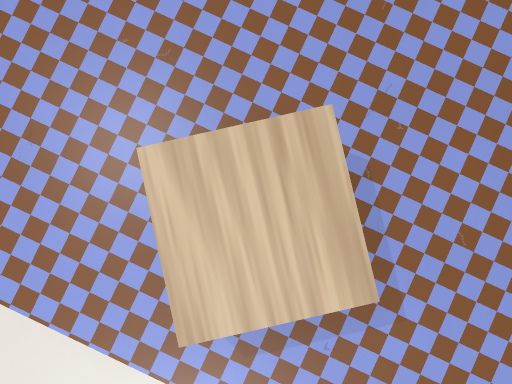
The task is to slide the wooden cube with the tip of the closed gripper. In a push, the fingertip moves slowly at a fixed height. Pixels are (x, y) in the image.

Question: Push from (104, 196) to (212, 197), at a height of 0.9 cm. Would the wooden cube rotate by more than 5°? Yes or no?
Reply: Yes
